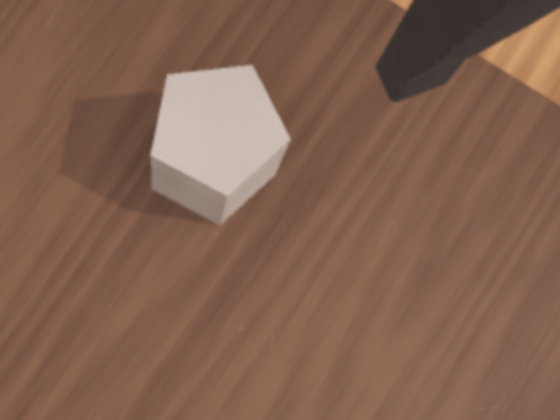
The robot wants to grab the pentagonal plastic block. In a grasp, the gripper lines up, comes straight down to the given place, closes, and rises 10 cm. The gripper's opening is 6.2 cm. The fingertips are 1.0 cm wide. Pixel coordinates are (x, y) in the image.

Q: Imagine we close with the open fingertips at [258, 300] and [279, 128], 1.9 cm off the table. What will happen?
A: A finger hits the pentagonal plastic block on the way in.
